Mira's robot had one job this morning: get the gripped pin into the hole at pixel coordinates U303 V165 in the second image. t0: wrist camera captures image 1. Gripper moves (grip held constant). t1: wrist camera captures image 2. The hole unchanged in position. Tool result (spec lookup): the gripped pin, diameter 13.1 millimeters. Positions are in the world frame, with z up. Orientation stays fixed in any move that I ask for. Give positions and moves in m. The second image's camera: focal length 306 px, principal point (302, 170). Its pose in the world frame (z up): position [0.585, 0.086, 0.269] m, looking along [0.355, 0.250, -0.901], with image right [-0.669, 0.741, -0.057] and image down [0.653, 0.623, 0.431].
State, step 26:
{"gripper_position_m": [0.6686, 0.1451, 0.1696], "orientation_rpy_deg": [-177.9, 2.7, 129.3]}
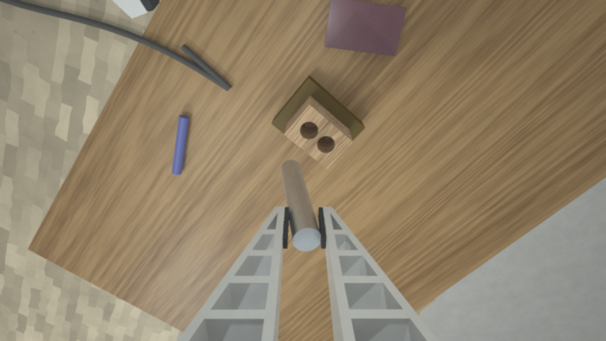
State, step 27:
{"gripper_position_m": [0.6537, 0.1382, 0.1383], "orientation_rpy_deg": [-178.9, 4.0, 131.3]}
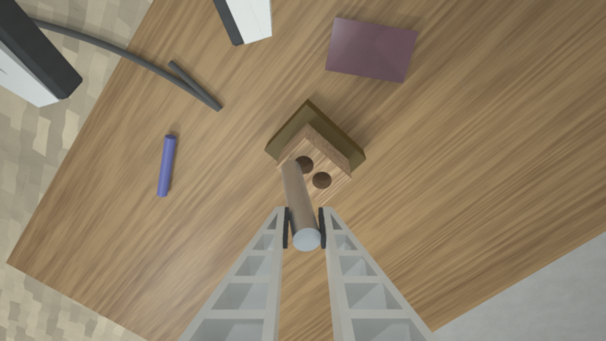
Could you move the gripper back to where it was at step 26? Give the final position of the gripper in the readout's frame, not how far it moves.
[0.6686, 0.1451, 0.1696]
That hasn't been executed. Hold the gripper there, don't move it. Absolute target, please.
[0.6537, 0.1382, 0.1383]
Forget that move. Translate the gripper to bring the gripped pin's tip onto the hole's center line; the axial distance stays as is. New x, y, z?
[0.6477, 0.1441, 0.1383]
